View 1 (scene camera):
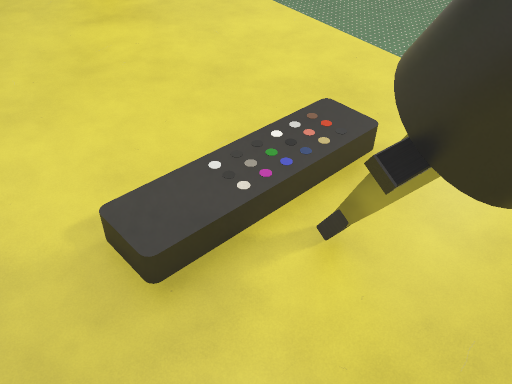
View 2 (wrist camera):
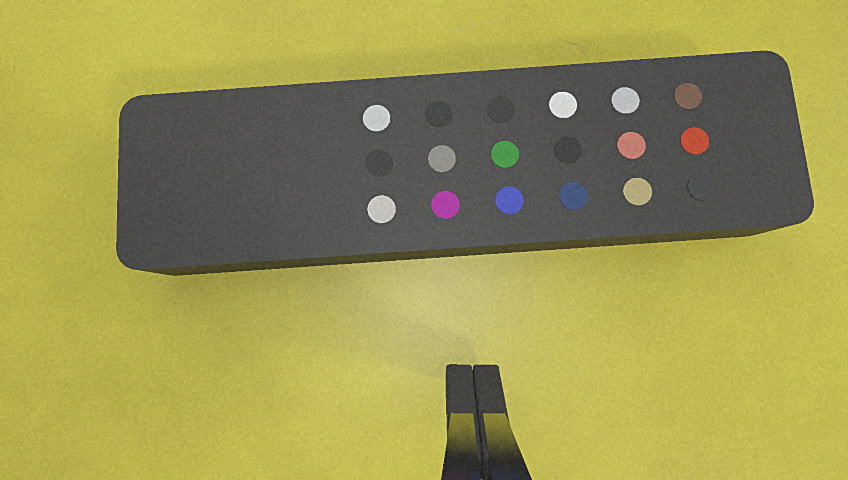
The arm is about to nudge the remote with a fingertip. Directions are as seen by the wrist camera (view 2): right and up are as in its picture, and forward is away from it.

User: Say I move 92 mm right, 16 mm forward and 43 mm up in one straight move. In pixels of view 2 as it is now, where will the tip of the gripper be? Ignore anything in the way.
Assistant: (782, 217)

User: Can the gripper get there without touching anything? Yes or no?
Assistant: No
